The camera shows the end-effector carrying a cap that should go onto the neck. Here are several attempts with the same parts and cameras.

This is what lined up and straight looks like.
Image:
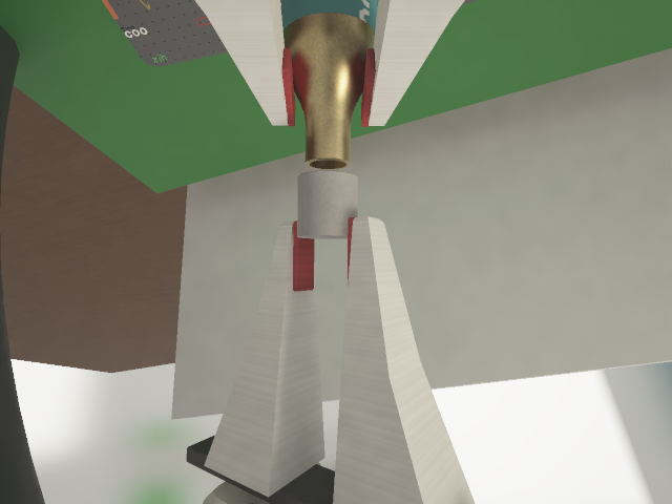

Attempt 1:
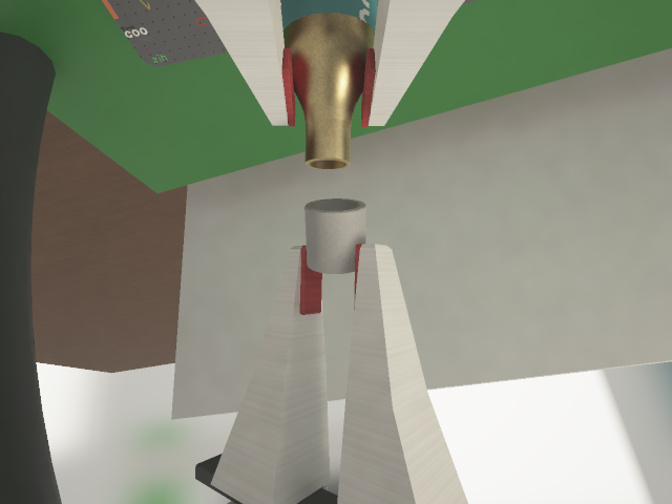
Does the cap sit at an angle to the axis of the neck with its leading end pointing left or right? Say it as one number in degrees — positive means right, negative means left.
-1
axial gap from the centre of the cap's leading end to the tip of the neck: 13.0 mm

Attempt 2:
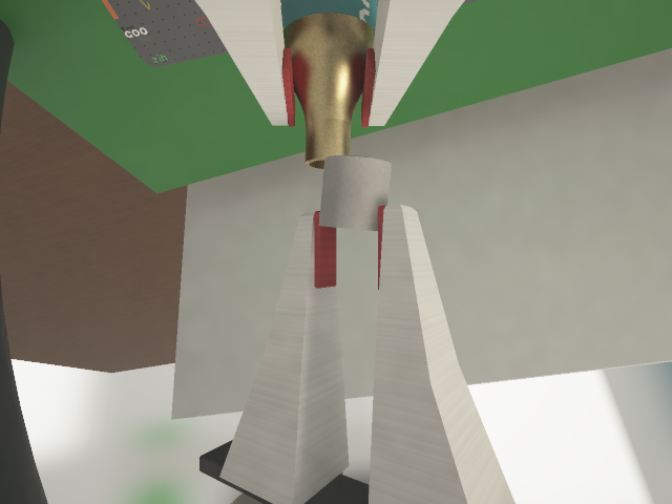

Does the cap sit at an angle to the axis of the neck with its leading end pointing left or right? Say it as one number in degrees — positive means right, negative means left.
5
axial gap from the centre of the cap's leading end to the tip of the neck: 2.1 mm

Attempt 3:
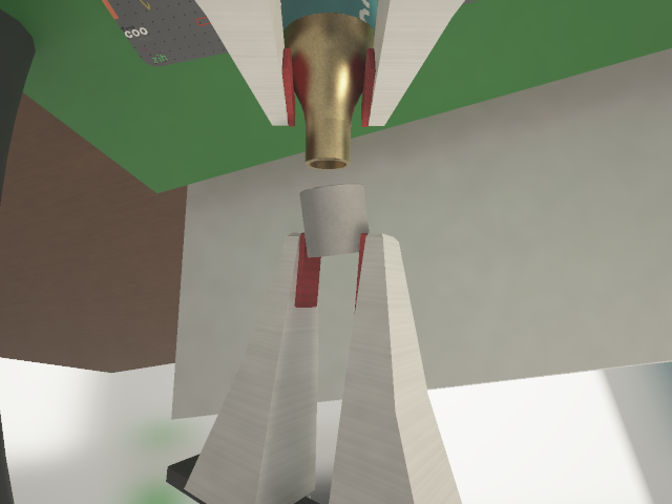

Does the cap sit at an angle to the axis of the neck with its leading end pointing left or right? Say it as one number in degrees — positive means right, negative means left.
-7
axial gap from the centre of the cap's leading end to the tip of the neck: 9.1 mm

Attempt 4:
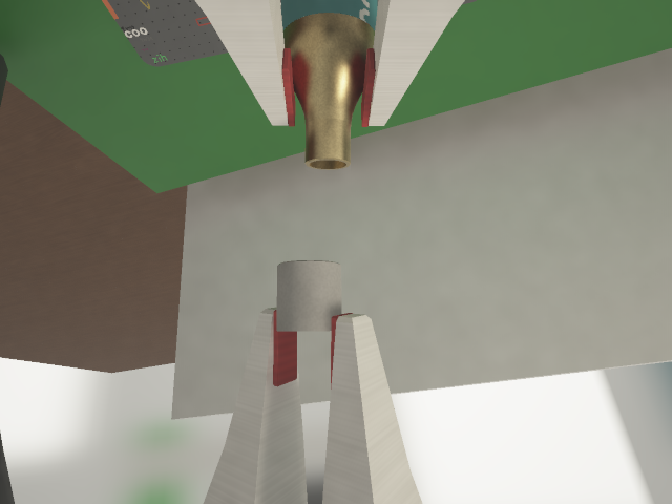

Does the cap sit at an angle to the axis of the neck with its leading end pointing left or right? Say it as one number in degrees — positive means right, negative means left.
-1
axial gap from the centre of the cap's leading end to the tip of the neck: 31.2 mm
